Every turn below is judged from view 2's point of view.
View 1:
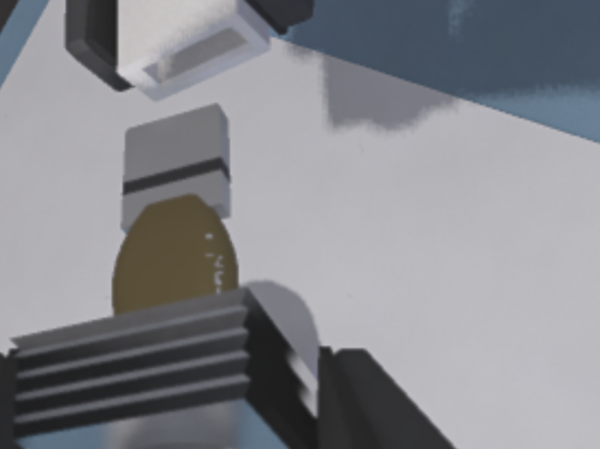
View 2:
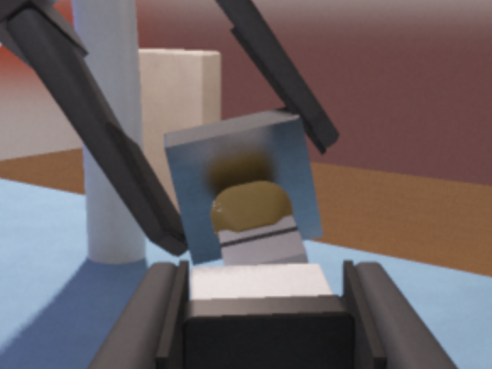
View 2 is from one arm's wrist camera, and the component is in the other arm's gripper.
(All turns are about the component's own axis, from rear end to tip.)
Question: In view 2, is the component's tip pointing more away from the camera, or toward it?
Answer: Toward

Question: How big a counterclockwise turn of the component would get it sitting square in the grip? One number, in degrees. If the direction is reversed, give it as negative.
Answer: 25
